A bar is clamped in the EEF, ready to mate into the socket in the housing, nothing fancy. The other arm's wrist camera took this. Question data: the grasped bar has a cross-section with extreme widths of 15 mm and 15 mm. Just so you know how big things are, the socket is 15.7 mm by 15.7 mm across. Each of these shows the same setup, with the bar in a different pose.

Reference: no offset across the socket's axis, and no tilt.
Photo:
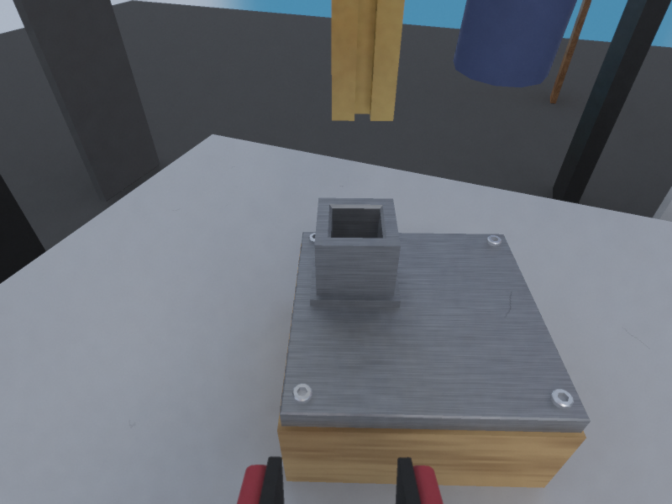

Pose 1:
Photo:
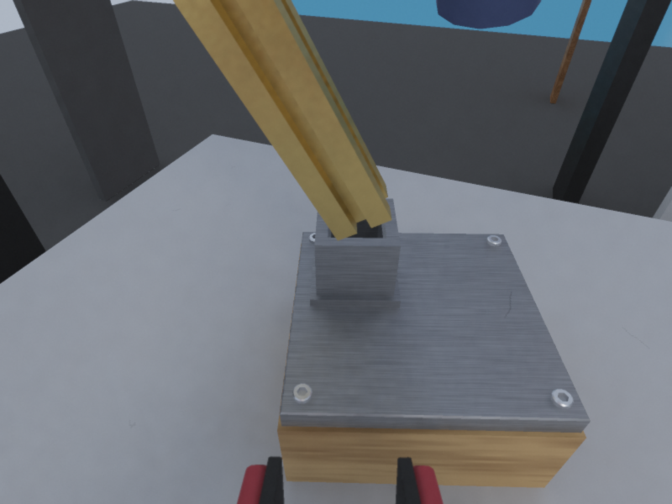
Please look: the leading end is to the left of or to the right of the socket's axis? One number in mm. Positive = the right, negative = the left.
1.6

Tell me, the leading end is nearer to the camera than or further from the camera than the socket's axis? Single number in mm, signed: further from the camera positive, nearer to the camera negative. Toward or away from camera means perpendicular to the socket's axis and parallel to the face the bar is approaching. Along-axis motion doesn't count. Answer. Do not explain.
-14.8
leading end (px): [362, 212]
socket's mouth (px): [356, 220]
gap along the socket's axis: 13.6 mm

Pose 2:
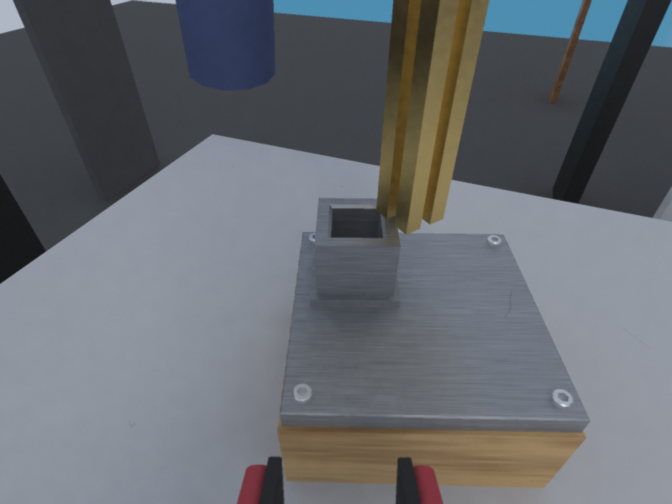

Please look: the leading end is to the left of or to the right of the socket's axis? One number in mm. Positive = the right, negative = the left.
16.3

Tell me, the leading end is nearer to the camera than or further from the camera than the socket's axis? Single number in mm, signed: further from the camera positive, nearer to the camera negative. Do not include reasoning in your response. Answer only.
5.2
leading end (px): [409, 214]
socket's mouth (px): [356, 220]
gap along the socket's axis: 0.1 mm

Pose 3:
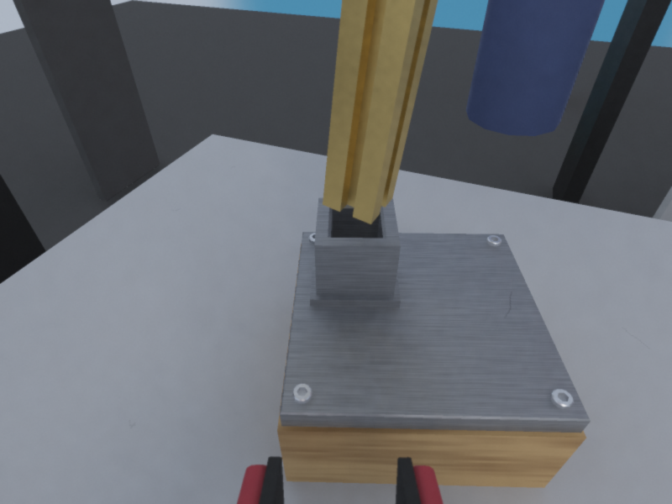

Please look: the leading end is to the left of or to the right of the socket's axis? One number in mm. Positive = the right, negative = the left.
0.3

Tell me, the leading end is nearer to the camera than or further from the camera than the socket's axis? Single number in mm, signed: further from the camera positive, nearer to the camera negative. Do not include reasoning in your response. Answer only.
-6.3
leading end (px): [358, 201]
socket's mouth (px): [356, 220]
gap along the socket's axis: 11.3 mm

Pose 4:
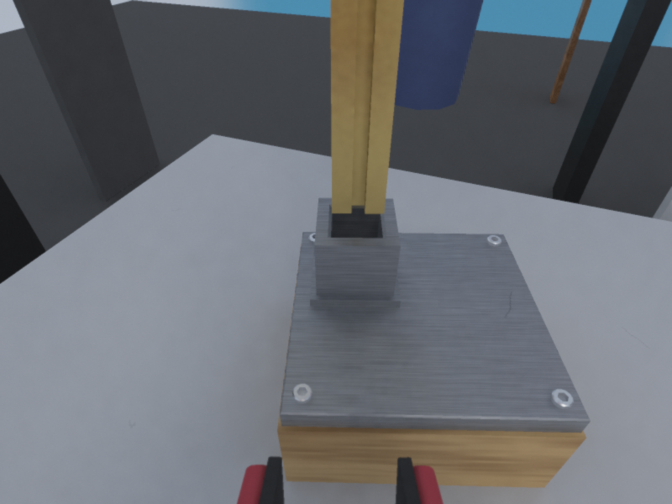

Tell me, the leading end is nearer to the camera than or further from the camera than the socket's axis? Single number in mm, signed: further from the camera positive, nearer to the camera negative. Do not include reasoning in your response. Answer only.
-0.2
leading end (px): [357, 199]
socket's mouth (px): [356, 220]
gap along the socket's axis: 8.1 mm

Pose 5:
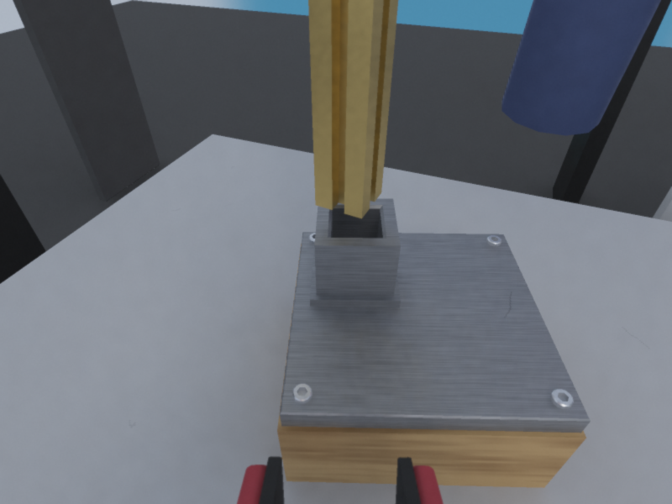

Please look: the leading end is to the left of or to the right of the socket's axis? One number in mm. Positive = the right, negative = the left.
-2.5

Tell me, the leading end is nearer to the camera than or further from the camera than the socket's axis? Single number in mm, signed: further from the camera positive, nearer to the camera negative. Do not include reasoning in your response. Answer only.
0.0
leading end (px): [349, 198]
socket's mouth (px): [356, 220]
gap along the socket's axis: 7.9 mm

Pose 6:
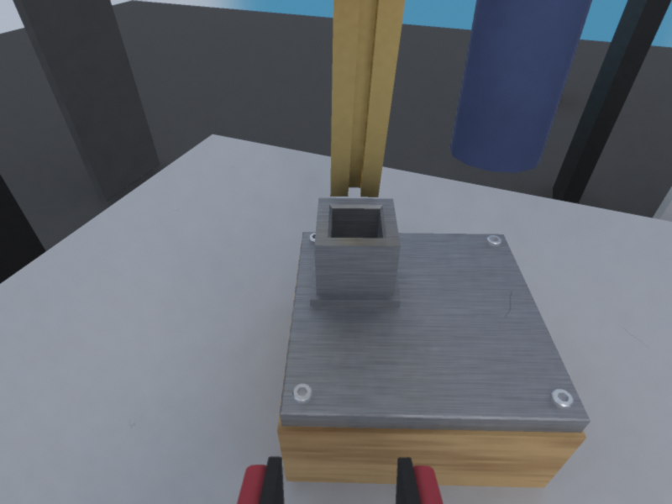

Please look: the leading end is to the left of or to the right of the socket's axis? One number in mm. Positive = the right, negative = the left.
-1.4

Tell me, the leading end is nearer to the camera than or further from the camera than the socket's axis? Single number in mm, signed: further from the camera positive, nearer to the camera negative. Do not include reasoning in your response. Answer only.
11.5
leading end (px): [353, 180]
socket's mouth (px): [356, 220]
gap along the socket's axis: 7.3 mm

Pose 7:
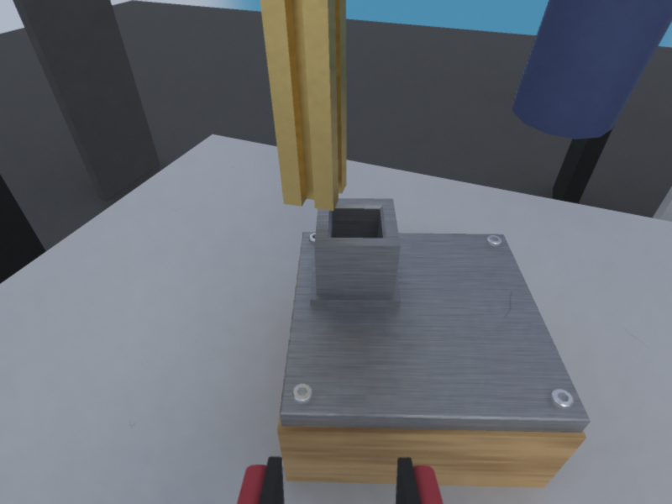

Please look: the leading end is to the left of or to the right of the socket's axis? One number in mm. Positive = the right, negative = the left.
-12.4

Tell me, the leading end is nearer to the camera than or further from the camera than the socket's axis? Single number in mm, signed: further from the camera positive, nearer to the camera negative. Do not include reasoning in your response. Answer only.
0.1
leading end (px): [316, 194]
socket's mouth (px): [356, 220]
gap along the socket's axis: 9.6 mm
